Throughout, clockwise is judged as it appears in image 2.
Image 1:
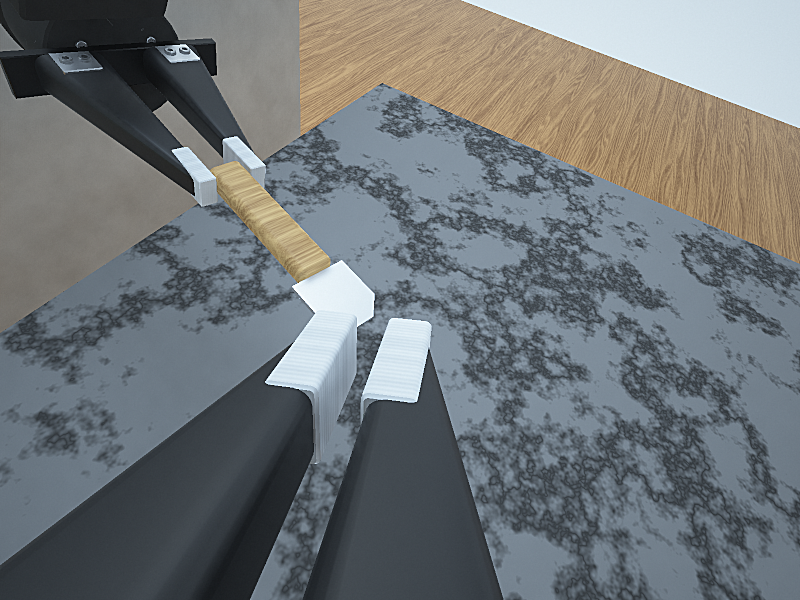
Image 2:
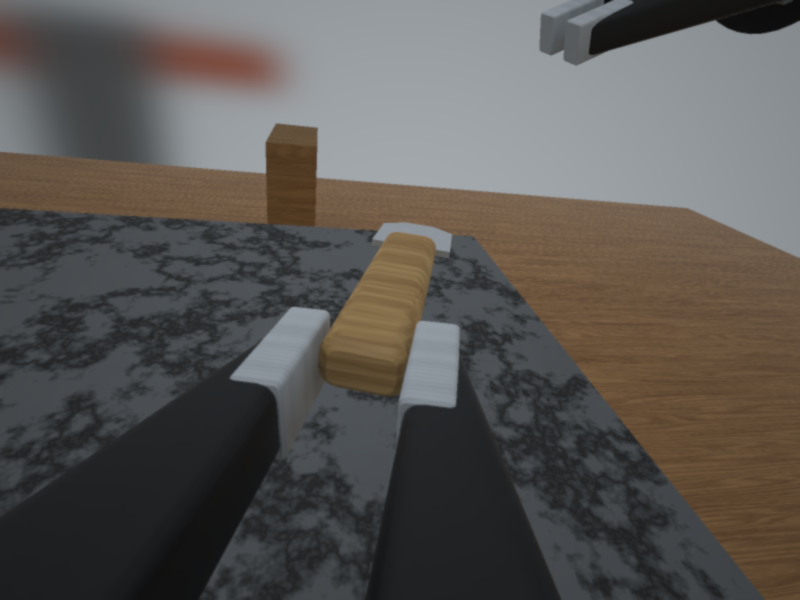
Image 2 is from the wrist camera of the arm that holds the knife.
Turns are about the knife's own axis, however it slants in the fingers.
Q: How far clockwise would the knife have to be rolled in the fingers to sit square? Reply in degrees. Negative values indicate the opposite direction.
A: -4
